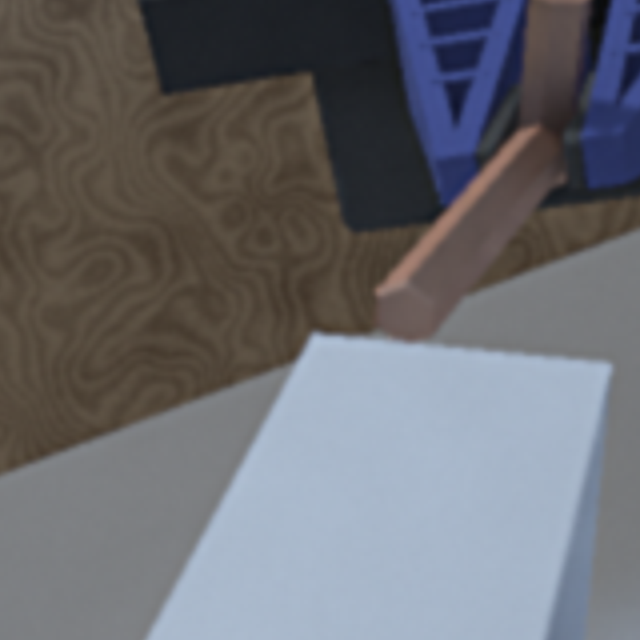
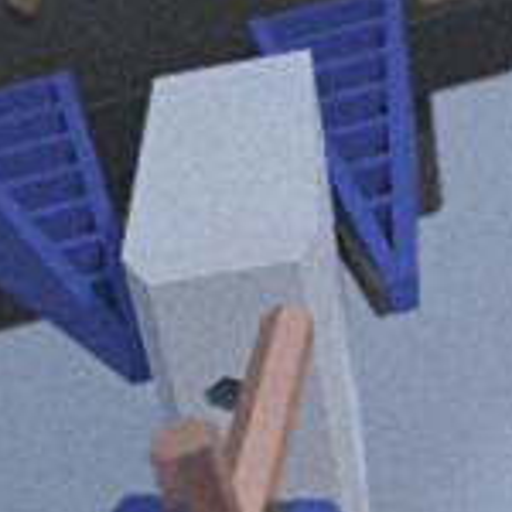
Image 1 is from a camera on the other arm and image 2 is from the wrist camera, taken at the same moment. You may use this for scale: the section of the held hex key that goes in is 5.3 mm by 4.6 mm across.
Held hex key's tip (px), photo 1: x=402, y=316
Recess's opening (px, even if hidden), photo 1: x=486, y=549
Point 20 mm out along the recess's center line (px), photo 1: x=527, y=416
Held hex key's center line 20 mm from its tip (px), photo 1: x=488, y=214
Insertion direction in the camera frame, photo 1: [-0.22, 0.64, -0.74]
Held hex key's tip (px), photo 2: x=289, y=324
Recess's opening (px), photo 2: x=230, y=400
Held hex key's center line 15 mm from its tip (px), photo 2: x=265, y=414
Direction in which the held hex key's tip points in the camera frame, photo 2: [0.18, -0.65, 0.74]
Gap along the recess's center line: 9 mm
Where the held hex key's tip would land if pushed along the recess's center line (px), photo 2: x=288, y=277
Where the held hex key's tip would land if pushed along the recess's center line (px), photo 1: x=374, y=377
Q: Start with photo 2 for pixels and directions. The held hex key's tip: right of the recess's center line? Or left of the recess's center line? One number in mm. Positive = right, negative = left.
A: 6
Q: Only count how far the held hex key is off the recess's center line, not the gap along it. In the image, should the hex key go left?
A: Yes
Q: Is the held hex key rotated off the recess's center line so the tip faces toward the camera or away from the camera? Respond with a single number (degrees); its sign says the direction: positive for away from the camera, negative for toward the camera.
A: -2
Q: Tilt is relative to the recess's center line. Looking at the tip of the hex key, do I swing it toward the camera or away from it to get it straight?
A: Away
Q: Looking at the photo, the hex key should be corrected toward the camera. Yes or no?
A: No
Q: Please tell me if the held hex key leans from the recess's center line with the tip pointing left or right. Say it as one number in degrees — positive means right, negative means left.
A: 8
